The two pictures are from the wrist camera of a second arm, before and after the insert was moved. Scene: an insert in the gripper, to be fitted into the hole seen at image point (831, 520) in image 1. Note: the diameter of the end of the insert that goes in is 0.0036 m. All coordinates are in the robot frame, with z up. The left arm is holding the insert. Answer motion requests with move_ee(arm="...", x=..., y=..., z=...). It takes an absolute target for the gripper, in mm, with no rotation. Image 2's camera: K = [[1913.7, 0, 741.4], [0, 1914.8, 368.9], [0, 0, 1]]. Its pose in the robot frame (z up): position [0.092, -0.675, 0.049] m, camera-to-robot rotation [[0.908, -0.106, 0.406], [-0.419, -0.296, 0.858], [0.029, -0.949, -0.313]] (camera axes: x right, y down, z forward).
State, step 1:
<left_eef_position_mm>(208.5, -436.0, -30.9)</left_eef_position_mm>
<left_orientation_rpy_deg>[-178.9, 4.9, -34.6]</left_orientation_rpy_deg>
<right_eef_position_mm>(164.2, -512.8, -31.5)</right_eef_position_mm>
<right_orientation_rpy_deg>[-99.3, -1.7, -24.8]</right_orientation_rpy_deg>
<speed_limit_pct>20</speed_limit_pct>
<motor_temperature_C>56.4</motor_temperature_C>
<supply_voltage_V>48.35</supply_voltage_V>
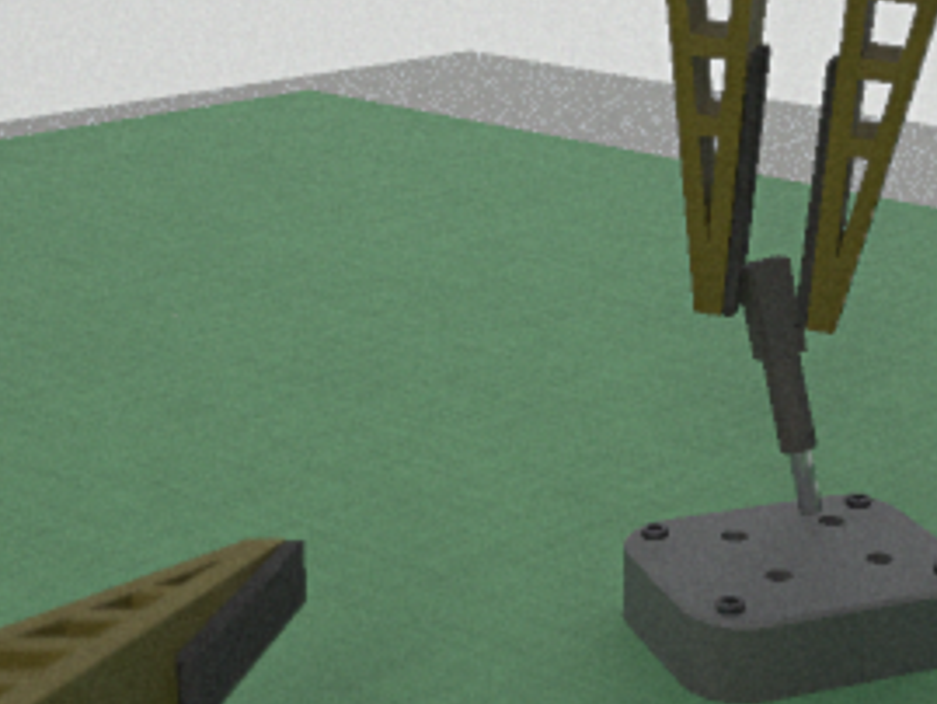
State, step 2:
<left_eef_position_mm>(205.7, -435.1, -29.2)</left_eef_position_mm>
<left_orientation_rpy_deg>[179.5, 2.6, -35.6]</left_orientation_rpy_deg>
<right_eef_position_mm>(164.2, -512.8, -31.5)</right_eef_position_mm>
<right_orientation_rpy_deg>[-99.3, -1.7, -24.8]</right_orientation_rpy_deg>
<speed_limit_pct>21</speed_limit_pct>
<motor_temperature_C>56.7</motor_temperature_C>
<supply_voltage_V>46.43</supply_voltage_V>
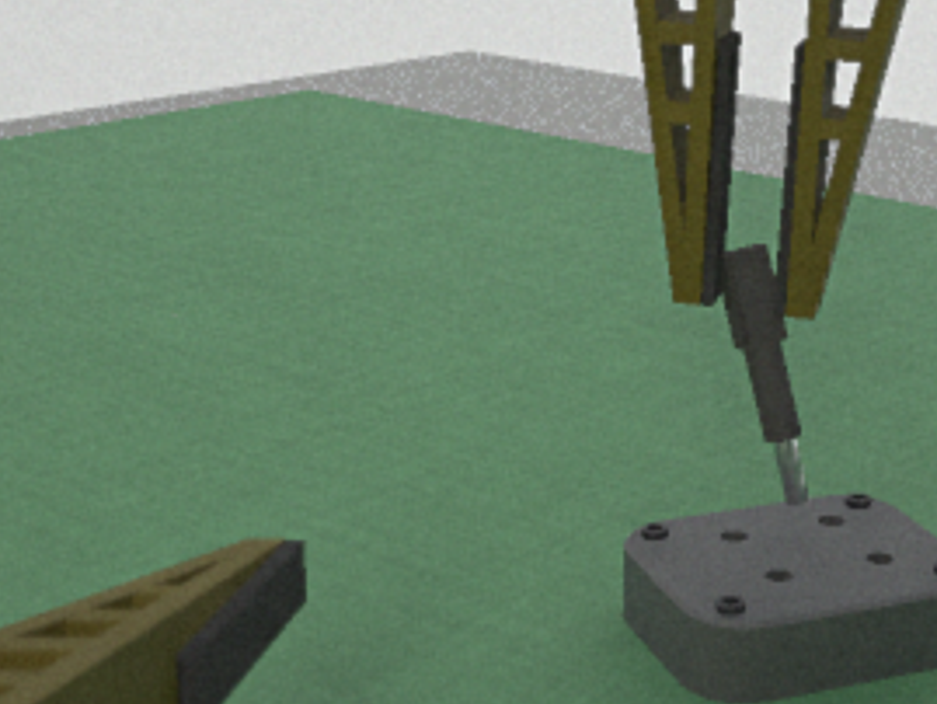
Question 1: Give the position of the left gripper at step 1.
(208.5, -436.0, -30.9)

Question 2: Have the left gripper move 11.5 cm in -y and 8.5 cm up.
move_ee(arm="left", x=205.7, y=-550.1, z=55.8)
